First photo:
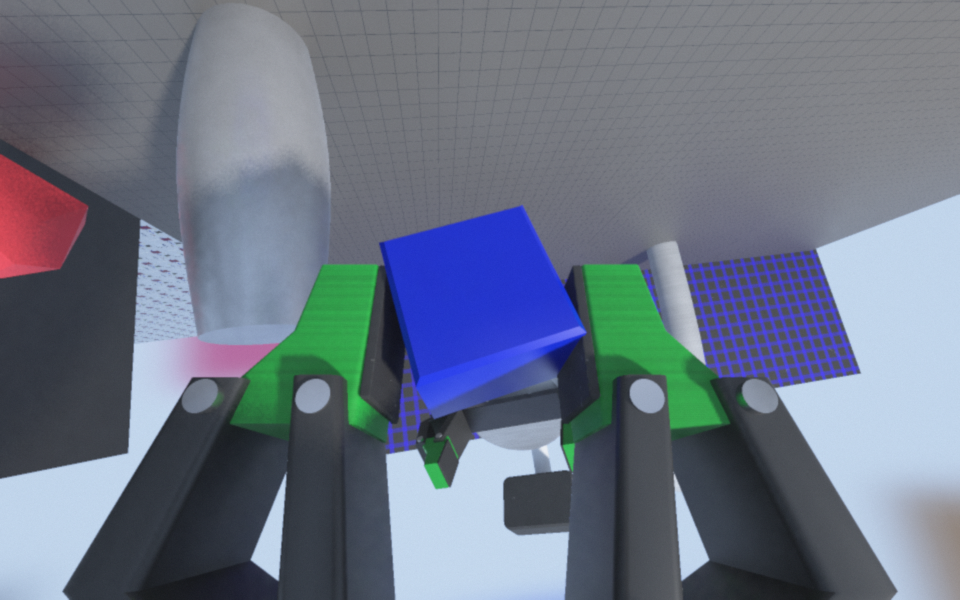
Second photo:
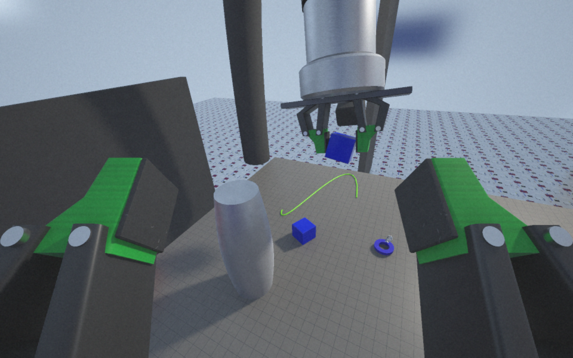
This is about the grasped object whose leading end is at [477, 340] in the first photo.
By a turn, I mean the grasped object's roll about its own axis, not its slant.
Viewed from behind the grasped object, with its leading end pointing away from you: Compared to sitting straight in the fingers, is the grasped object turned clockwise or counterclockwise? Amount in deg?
counterclockwise, 18 degrees
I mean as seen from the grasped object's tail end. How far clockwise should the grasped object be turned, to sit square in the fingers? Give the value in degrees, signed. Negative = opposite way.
+18
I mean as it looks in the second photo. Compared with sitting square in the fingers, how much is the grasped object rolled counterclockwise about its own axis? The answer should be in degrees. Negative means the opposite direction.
-18
